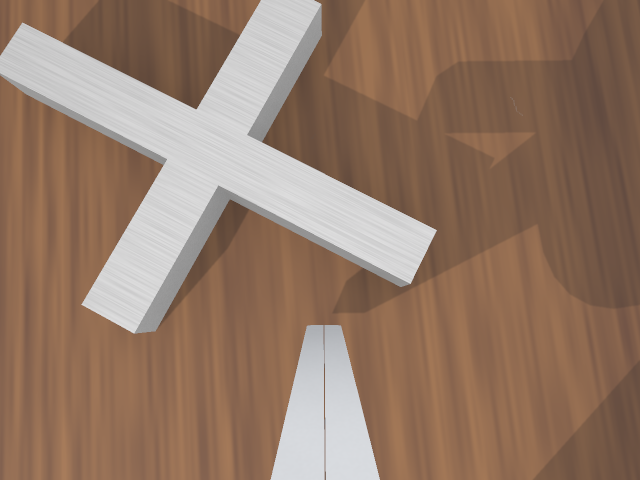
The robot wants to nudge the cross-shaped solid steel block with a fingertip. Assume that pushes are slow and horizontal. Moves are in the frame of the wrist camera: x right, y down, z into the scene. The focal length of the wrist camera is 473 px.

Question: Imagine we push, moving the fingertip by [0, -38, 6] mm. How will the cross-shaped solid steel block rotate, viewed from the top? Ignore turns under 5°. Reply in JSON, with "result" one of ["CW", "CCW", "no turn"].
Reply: {"result": "CCW"}

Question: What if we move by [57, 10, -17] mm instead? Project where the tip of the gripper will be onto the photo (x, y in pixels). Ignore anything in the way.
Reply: [588, 393]

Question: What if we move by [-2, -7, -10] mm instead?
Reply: [315, 307]

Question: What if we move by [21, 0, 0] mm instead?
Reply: [406, 331]

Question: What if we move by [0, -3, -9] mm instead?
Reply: [324, 326]
